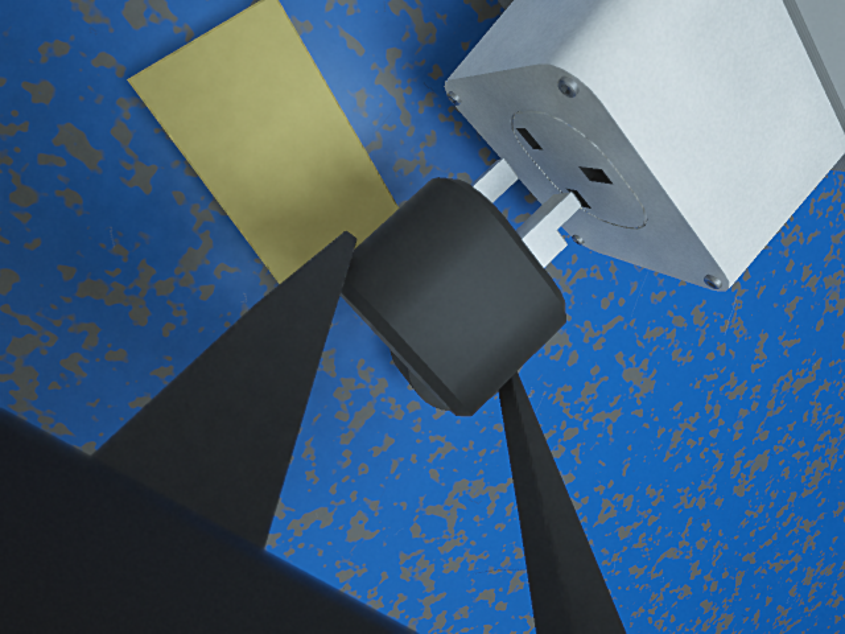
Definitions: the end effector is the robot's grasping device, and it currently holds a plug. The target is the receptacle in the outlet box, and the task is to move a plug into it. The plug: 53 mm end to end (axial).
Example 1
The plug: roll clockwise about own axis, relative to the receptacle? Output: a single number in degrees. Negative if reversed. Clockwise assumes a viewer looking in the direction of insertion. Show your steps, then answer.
Across its tip, its midline runs from [518, 153] to [584, 244]
Matched to the receptacle, that would run from [523, 152] to [578, 243]
So it's rolled about 9° counterclockwise
=> -9
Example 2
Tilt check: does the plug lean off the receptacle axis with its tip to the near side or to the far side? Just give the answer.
Far side
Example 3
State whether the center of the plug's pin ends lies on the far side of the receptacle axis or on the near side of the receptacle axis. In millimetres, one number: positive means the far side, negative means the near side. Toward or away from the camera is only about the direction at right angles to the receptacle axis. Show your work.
Tip at [552, 200], receptacle at [576, 172]
Gap along the axis ≈ 8.8 mm
Pushed straight in, it lands at [575, 172]
Its miss has a component of 0.4 px to the far side
Scale that way ≈ 1.48 px/mm
Offset = 0.4 / 1.48 = 0.3 mm
=> 0.3
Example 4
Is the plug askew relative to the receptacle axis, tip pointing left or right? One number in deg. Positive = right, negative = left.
6
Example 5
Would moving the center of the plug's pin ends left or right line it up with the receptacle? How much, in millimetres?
Right, 0.2 mm
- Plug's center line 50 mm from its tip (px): [402, 343]
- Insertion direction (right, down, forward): [0.65, -0.76, -0.01]
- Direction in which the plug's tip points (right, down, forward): [0.72, -0.69, 0.11]
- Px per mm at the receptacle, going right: 4.2
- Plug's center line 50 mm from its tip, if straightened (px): [418, 358]
